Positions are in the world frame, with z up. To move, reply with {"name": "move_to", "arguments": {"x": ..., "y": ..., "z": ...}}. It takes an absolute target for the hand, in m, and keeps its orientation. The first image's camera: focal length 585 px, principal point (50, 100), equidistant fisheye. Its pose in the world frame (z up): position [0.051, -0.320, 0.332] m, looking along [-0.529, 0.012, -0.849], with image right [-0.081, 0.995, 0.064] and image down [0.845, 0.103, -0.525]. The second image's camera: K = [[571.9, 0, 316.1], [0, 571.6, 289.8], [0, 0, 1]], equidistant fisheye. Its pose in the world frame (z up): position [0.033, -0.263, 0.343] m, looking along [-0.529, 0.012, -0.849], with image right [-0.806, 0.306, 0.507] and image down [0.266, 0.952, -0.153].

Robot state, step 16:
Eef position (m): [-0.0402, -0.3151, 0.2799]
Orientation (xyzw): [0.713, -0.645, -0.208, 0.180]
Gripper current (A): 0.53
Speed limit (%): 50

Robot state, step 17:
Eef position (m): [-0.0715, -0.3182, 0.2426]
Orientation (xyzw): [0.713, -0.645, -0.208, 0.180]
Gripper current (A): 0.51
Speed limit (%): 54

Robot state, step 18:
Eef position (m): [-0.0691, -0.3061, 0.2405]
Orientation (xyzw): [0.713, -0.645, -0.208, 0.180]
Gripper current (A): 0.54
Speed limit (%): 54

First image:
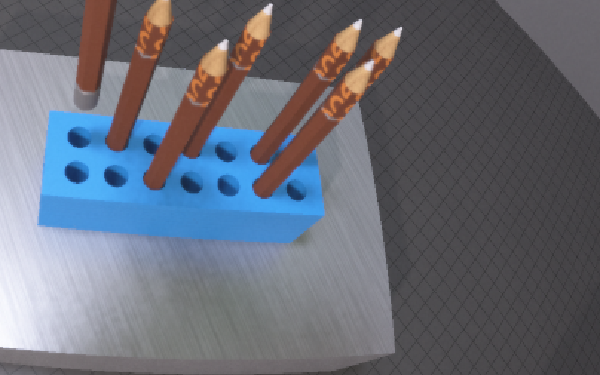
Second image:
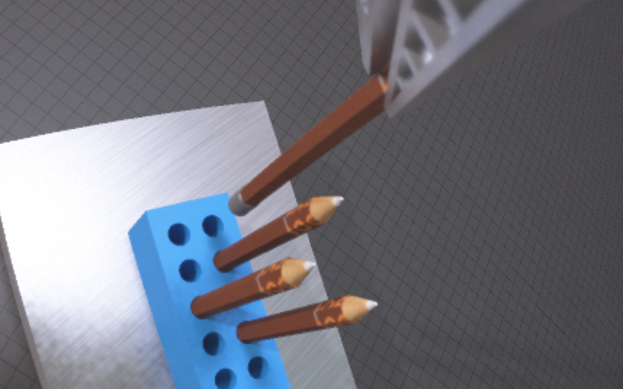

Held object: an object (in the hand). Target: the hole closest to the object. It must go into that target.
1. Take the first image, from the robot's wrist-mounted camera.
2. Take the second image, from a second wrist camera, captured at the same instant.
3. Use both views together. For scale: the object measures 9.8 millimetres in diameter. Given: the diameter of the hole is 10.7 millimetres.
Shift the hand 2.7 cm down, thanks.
{"name": "move_to", "arguments": {"x": -0.0691, "y": -0.3061, "z": 0.2135}}
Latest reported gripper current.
0.54 A
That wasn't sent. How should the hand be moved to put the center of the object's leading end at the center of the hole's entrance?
{"name": "move_to", "arguments": {"x": -0.0690, "y": -0.3054, "z": 0.2104}}
